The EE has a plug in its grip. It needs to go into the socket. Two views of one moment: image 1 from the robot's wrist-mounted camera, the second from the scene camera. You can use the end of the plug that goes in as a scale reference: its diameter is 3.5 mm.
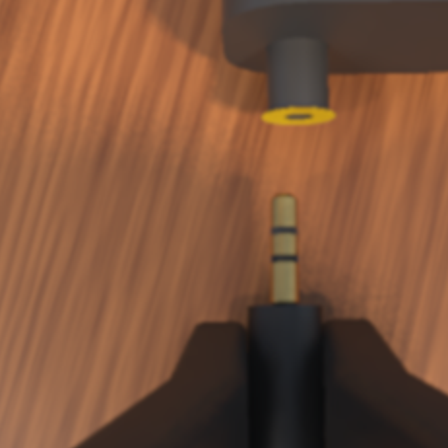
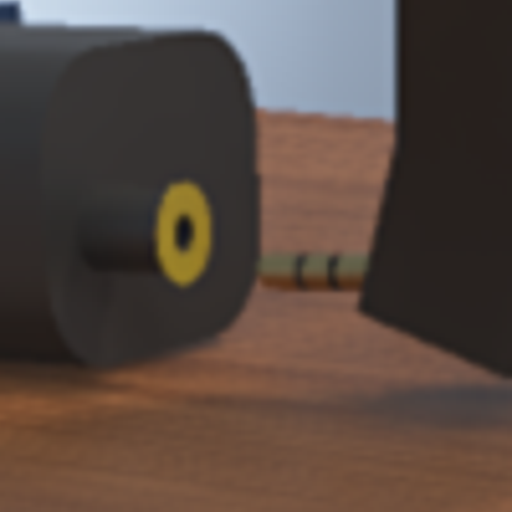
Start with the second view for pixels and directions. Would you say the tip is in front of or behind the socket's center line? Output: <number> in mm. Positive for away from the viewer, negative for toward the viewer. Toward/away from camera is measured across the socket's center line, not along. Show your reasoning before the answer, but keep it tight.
The second view: tip at (263, 271), socket at (183, 233)
The first view: tip at (283, 195), socket at (298, 116)
Let g be the gap along the axis, d the offset away from the second view's camera, and s the offset downward in the second view
s ≈ 3.1 mm
In the second view it looks 7.3 mm out along the axis: 0.86 g + 0.52 d = 7.3
In the first view it looks -2.2 mm across the axis (right is positive): 0.98 d - 0.21 s = -2.2
Solving: g = 9.4 mm, d = -1.6 mm
So: -1.6
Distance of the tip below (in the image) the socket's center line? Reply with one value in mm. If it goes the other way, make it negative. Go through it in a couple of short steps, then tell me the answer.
Tip at (263, 271), socket at (183, 233)
Gap along the axis ≈ 9.5 mm
Pushed straight in, it lands at (173, 266)
Its miss has a component of 33.8 px toward the bottom of the picture
Scale that way ≈ 10.82 px/mm
Offset = 33.8 / 10.82 = 3.1 mm
So: 3.1
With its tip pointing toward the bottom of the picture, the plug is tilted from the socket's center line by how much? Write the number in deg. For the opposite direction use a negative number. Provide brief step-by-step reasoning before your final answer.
Tip at (263, 271)
10 mm back along its center line: (358, 272)
If it were straight, that would be at (359, 276)
The difference has a component of 3.2 px toward the top of the picture
At about 10.98 px/mm, that's 3.2 / 10.98 = 0.3 mm
Its back end leans asin(0.3 / 10) = 2° that way, so its tip points toward the bottom of the picture
So: 2
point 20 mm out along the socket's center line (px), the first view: (303, 276)
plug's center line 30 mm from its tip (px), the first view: (286, 439)
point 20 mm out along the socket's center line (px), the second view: (373, 242)
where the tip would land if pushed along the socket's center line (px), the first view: (282, 121)
